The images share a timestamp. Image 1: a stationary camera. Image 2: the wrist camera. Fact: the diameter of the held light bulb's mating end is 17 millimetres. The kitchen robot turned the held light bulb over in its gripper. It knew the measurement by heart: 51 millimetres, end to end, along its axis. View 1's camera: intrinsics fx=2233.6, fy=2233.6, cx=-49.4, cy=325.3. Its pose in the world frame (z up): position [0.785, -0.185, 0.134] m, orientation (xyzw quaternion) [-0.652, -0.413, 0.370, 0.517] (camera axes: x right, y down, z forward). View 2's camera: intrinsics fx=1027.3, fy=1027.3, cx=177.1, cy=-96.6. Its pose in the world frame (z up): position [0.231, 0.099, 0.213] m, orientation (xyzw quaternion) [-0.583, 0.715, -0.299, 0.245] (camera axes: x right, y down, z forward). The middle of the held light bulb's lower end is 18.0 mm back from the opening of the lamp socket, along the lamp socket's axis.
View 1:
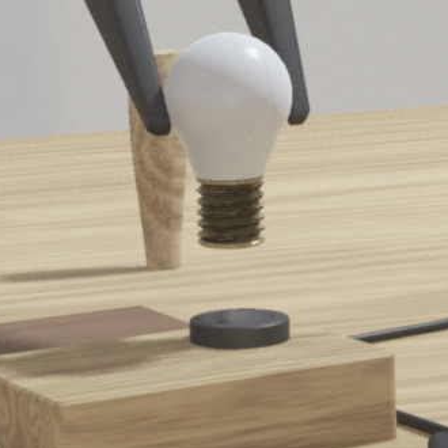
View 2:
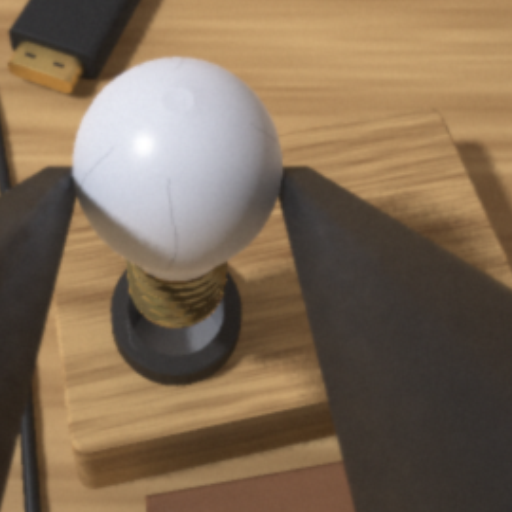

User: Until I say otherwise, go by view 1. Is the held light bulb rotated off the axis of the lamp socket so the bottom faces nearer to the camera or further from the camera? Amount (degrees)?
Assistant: 1.9° further
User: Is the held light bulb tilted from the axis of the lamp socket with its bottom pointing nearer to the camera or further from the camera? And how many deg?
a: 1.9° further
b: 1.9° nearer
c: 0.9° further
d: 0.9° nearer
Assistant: a
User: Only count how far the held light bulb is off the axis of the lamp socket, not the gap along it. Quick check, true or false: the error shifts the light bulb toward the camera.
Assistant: False
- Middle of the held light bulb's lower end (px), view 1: (231, 243)
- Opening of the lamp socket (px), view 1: (239, 317)
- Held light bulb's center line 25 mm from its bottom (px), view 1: (228, 142)
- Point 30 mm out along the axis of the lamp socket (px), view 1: (235, 196)
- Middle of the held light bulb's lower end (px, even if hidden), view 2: (177, 282)
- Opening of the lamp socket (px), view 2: (176, 306)
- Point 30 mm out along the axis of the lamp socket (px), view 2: (175, 227)
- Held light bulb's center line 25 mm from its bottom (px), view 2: (177, 203)
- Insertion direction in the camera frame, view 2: [0.00, 0.71, 0.70]
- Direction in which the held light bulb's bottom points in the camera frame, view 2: [0.00, 0.74, 0.68]
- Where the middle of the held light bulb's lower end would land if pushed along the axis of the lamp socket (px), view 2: (177, 327)
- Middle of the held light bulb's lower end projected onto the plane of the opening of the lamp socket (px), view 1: (233, 315)
